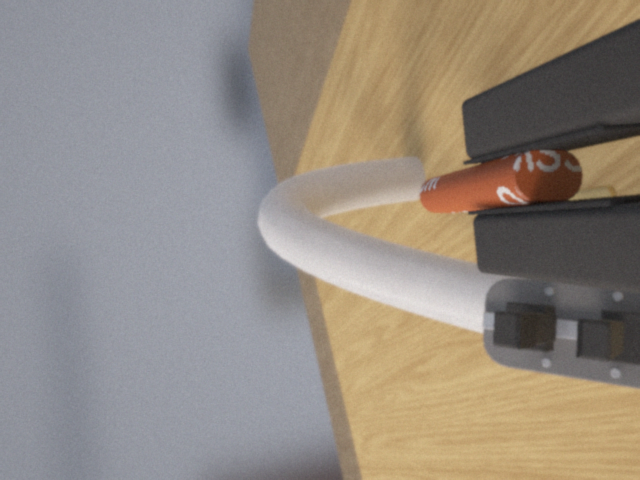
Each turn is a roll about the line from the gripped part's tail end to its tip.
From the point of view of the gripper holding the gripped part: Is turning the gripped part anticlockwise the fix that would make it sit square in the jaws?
yes

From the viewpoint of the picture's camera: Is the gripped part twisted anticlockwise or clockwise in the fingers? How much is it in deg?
5° clockwise
